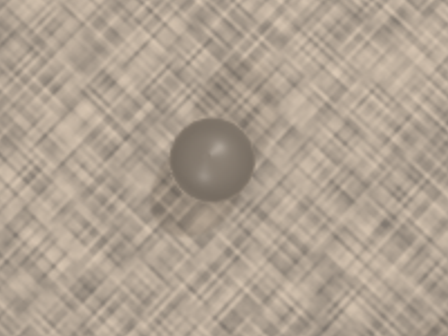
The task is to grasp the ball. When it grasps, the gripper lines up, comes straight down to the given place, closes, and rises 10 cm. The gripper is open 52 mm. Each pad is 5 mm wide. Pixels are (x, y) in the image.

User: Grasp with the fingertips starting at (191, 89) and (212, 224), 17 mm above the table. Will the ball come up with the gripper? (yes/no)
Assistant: yes
